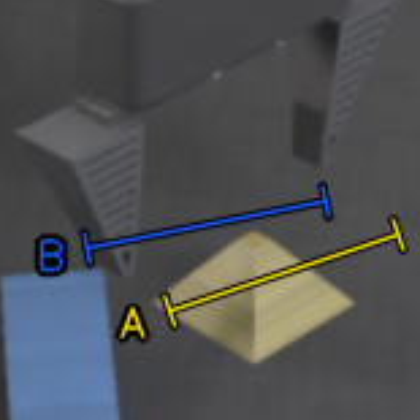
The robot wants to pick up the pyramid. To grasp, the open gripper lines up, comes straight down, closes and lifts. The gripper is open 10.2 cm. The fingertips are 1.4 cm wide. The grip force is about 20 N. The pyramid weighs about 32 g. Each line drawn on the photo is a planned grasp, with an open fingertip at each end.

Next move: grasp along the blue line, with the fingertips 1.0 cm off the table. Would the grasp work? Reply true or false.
false
